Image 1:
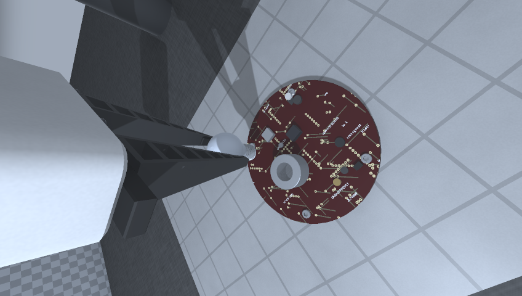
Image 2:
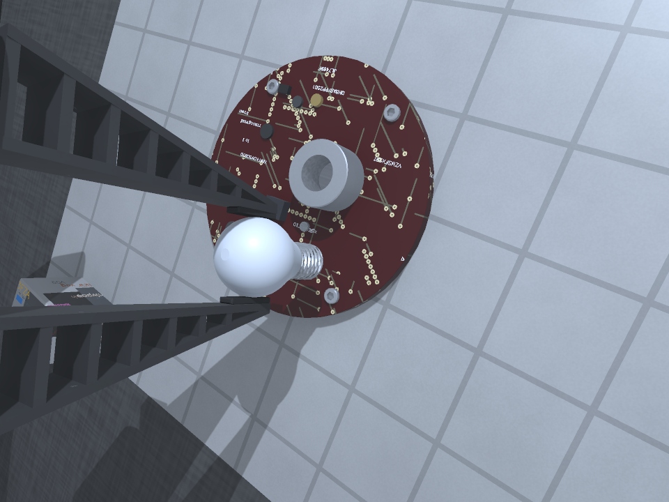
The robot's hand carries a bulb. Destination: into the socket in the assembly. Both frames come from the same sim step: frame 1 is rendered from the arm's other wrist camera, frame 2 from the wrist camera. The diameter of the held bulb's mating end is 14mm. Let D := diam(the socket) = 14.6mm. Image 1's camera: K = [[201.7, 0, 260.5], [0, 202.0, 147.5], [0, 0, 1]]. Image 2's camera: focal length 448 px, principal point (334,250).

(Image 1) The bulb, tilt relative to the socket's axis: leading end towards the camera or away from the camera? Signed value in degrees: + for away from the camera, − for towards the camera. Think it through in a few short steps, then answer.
If it were straight, the bulb would be seen about 41° from end-on
It's seen about 36° from end-on
Its back end leans 41 - 36 = 5° towards the camera, so its leading end points away from the camera
Final answer: 5
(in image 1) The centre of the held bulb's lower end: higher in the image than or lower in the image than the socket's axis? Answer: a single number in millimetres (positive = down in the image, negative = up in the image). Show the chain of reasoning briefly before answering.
Leading end at (249,152), socket at (284,171)
Gap along the axis ≈ 4.0 mm
Pushed straight in, it lands at (252,152)
Its miss has a component of 21.1 px up in the image
Scale that way ≈ 1.22 px/mm
Offset = 21.1 / 1.22 = 17.3 mm
Final answer: -17.3
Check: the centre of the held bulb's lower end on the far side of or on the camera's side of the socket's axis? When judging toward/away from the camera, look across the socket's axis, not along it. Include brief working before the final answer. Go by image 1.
Image 1: leading end at (249,152), socket at (284,171)
Image 2: leading end at (309,261), socket at (316,173)
Let g be the gap along the axis, d the offset away from image 1's camera, and s the offset downward in image 1
s ≈ -17.3 mm
In image 1 it looks 26.4 mm out along the axis: 0.52 g + 0.85 d + 0.09 s = 26.4
In image 2 it looks -8.1 mm out along the axis: 0.54 g - 0.64 d - 0.54 s = -8.1
Solving: g = 3.9 mm, d = 30.5 mm
Final answer: far side
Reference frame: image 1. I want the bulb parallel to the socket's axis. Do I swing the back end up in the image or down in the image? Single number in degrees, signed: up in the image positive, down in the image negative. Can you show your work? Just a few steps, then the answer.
Leading end at (249,152)
30 mm back along its center line: (225,150)
If it were straight, that would be at (223,152)
The difference has a component of 2.0 px up in the image
At about 1.36 px/mm, that's 2.0 / 1.36 = 1.5 mm
Its back end leans asin(1.5 / 30) = 3° that way, so its leading end points down in the image
Final answer: -3
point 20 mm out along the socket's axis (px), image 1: (269,174)
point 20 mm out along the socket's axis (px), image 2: (287,162)
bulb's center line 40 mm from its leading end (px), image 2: (233,255)
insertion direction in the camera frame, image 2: [0.48, 0.03, 0.88]
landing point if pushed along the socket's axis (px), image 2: (314,261)
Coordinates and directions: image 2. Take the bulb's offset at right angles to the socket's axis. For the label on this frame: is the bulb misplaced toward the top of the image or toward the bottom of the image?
Bottom
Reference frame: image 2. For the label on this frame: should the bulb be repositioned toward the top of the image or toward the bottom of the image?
Top
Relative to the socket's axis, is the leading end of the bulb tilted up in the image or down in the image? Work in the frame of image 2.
down
